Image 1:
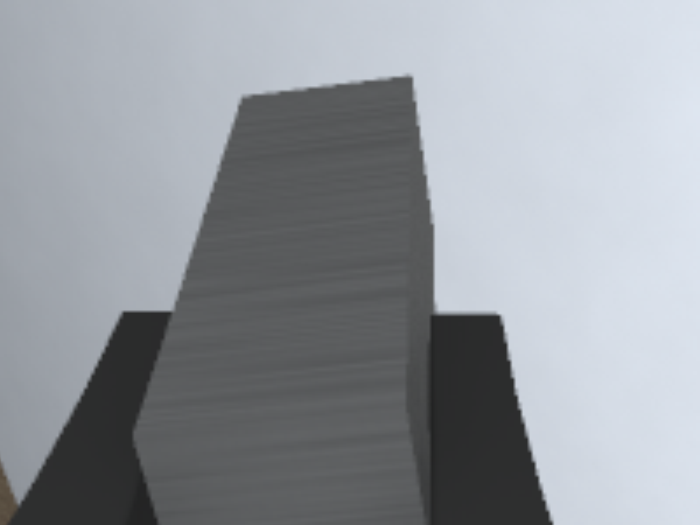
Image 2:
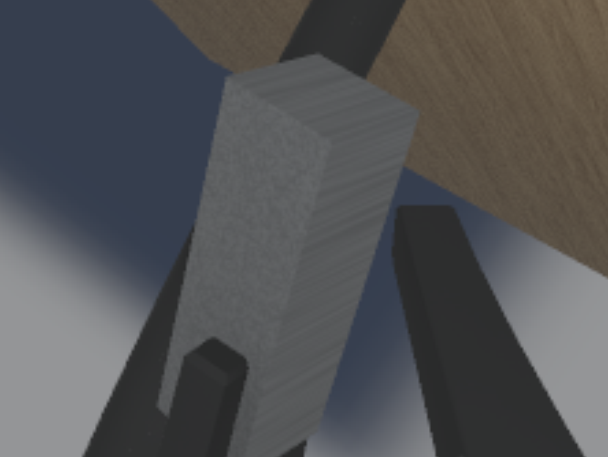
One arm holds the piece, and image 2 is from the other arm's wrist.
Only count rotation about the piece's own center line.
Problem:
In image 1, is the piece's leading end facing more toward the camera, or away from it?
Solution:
Away
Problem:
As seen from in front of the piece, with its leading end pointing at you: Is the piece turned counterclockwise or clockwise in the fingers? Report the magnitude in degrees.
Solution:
Clockwise, 8°
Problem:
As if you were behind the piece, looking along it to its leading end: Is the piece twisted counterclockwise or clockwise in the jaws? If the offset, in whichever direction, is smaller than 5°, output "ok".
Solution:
Counterclockwise
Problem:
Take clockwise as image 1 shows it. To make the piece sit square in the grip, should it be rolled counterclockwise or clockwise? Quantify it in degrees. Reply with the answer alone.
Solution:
Clockwise, 8°
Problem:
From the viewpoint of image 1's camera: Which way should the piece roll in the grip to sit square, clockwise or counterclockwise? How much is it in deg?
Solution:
Clockwise, 8°
